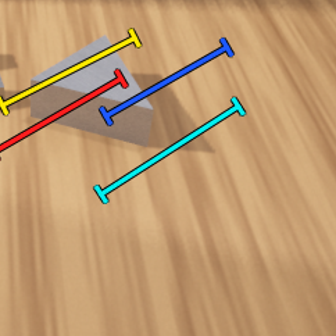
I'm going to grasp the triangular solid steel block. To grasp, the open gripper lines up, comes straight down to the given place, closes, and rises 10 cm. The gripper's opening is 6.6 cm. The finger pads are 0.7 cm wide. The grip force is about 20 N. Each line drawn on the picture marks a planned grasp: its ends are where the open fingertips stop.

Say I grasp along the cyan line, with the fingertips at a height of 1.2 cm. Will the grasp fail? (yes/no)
yes
